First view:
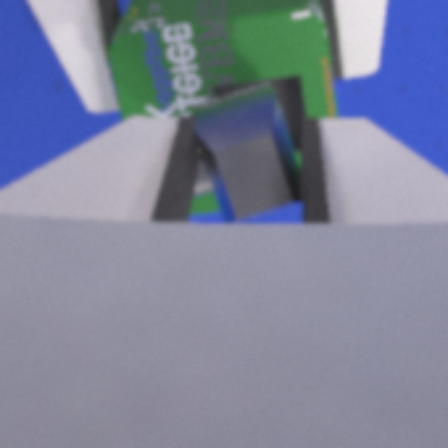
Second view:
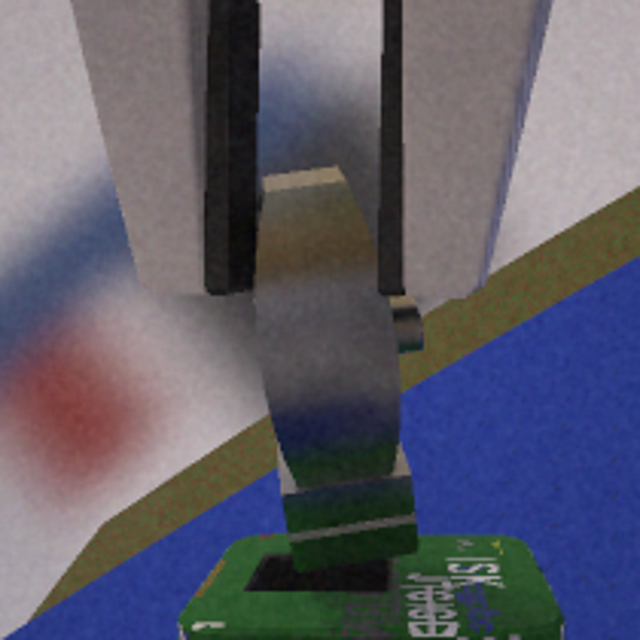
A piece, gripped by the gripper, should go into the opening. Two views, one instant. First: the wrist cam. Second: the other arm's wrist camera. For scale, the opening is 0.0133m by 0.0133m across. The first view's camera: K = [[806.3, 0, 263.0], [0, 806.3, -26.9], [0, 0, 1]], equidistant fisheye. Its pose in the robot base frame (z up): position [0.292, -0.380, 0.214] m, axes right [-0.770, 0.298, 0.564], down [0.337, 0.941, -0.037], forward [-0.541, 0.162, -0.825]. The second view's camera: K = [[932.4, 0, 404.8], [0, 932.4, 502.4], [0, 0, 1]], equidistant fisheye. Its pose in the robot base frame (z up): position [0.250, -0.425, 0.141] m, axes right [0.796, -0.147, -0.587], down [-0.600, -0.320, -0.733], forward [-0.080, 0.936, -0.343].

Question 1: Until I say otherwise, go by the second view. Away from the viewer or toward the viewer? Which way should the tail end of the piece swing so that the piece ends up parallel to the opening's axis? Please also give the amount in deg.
Away, 18 degrees
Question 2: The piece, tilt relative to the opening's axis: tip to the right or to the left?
Right
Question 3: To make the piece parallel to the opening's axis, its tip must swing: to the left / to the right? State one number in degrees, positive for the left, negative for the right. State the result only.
+7
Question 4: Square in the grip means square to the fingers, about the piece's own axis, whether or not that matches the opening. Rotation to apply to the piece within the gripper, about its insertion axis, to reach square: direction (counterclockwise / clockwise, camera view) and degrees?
clockwise, 18°
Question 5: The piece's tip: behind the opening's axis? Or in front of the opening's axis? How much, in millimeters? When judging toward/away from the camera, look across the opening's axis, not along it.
In front, 1.5 mm
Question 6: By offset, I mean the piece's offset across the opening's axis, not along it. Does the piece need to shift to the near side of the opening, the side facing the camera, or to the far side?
far
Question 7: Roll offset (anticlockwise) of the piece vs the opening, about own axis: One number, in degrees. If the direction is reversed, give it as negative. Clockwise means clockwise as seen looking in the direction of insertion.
+8
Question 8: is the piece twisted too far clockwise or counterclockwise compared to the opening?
counterclockwise
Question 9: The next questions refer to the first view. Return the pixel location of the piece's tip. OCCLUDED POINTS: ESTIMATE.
(242, 128)
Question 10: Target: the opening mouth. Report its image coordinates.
(263, 120)
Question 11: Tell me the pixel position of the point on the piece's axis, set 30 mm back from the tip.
(251, 168)
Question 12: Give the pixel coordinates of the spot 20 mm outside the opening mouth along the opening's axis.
(265, 186)
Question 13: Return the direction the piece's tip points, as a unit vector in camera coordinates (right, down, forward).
[-0.06, 0.03, 1.00]
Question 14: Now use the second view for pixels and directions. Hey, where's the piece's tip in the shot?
(351, 532)
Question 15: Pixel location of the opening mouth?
(322, 571)
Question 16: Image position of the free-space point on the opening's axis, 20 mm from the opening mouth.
(319, 374)
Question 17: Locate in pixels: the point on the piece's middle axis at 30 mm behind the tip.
(310, 236)
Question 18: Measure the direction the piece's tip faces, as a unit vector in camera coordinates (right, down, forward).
[0.09, 0.86, 0.50]
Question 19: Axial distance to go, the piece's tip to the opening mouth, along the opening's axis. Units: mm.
4.4 mm
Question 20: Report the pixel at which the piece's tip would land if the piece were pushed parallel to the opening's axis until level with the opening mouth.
(351, 575)
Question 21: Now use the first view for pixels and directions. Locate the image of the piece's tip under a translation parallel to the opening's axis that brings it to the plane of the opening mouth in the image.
(243, 115)
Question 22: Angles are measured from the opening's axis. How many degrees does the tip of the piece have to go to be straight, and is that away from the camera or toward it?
19°, toward the camera
